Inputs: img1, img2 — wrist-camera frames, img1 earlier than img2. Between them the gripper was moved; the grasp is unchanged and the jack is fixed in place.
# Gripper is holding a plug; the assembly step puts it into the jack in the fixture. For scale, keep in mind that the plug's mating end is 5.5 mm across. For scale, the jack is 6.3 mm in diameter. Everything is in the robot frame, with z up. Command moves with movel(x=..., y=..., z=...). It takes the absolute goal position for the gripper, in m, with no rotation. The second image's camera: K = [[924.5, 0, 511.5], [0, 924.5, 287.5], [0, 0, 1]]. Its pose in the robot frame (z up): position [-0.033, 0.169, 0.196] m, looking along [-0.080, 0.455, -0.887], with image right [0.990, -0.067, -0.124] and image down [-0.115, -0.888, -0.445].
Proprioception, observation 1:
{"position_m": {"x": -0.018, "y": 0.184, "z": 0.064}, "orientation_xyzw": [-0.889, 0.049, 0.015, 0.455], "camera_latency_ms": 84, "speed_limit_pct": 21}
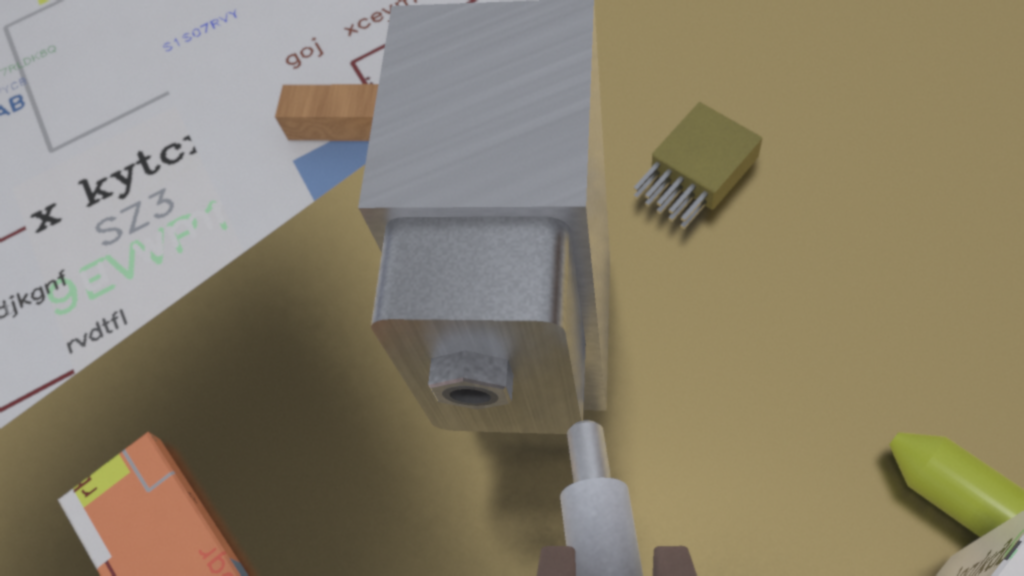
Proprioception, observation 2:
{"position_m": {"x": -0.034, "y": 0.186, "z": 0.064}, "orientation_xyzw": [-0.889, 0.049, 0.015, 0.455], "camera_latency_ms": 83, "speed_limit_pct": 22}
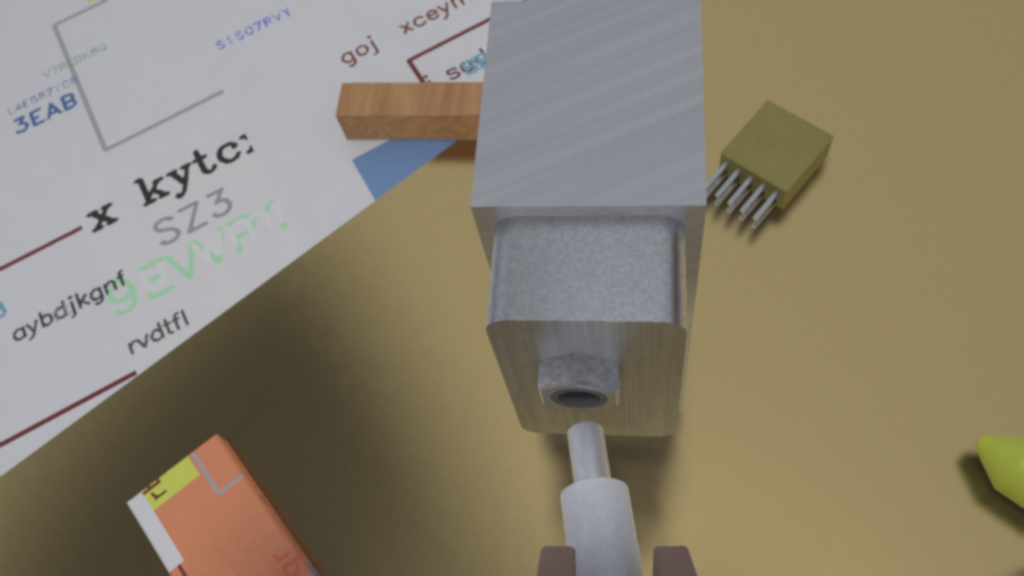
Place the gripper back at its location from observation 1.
movel(x=-0.018, y=0.184, z=0.064)

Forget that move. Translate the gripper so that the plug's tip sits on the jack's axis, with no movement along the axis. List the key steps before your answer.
Now at {"x": -0.034, "y": 0.186, "z": 0.064}
Move by {"x": -0.001, "y": 0.000, "z": 0.006}
x: -0.034 - 0.001 = -0.035
y: 0.186 + 0.000 = 0.186
z: 0.064 + 0.006 = 0.070
Final answer: movel(x=-0.035, y=0.186, z=0.070)
